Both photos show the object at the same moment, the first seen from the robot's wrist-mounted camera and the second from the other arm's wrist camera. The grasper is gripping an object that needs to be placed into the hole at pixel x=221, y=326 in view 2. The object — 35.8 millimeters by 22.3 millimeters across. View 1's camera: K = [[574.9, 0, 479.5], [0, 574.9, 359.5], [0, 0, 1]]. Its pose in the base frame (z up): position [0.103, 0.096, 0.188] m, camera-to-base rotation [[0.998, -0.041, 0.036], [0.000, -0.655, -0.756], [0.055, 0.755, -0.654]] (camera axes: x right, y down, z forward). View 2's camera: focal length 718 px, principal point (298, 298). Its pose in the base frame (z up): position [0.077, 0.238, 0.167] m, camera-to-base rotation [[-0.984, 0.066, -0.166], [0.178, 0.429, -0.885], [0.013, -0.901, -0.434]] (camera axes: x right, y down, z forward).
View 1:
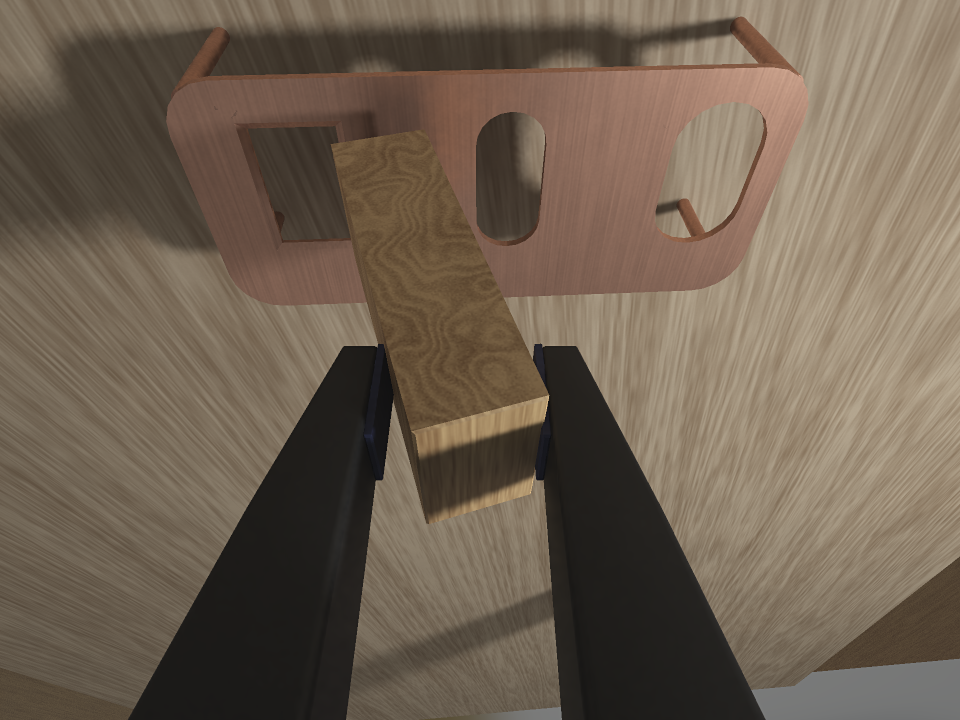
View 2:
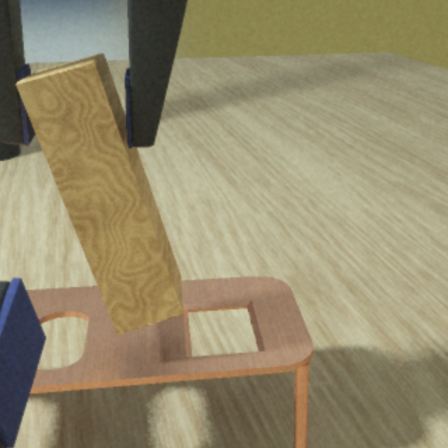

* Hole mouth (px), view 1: (306, 191)
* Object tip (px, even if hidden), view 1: (386, 198)
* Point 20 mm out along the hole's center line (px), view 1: (295, 235)
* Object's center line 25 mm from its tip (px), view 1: (409, 262)
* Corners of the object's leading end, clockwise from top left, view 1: (332, 144), (422, 130), (430, 242), (356, 257)
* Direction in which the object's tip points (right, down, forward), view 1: [-0.30, -0.76, 0.58]
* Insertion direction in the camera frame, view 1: [-0.05, -0.75, 0.65]
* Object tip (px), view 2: (151, 303)
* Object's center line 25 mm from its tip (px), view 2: (126, 237)
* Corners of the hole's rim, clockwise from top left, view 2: (187, 306), (247, 302), (259, 348), (192, 353)
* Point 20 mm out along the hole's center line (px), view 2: (219, 276)
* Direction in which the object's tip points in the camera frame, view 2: [0.24, 0.88, 0.41]
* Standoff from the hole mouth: 14 mm
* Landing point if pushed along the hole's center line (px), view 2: (154, 339)
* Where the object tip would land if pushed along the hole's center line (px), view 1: (389, 169)
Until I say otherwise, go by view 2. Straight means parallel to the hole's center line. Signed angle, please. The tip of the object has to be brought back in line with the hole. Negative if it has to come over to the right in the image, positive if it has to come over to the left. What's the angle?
14°
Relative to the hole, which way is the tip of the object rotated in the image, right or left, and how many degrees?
Right, 14 degrees
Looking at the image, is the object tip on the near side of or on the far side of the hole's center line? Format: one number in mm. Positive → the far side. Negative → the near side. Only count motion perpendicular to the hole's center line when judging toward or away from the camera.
-6
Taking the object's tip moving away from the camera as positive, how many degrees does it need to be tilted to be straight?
3°
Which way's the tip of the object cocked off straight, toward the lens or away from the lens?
Toward
